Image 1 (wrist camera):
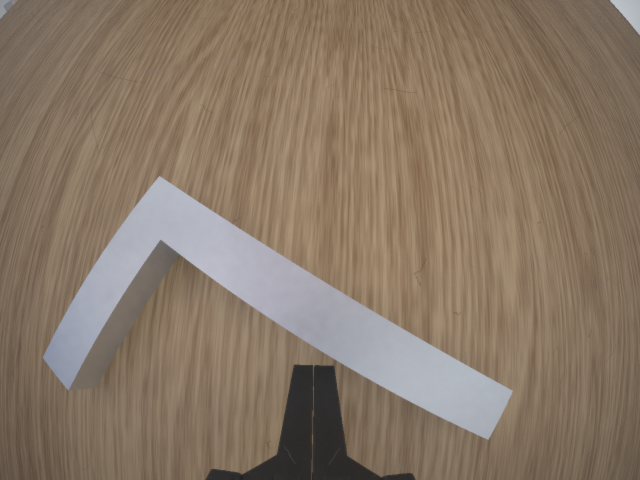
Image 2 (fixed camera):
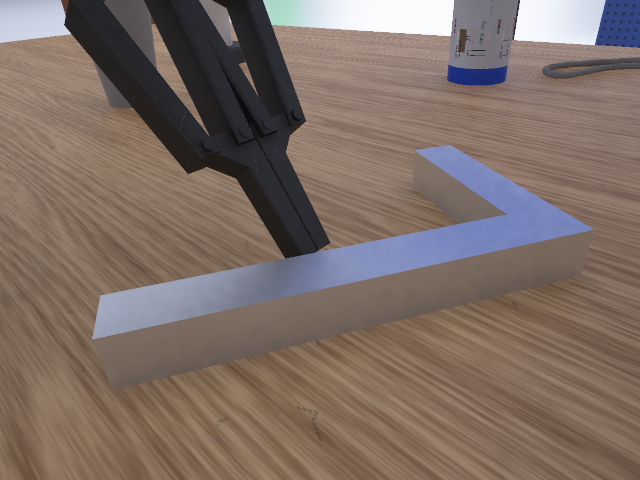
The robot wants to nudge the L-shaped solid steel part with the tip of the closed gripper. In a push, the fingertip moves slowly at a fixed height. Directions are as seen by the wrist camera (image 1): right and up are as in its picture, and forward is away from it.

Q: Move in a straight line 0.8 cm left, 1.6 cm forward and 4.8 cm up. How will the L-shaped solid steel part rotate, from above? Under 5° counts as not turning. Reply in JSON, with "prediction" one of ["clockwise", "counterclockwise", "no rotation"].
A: {"prediction": "counterclockwise"}

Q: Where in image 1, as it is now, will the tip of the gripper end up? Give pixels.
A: [292, 238]

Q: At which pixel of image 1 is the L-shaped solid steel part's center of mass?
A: [237, 312]
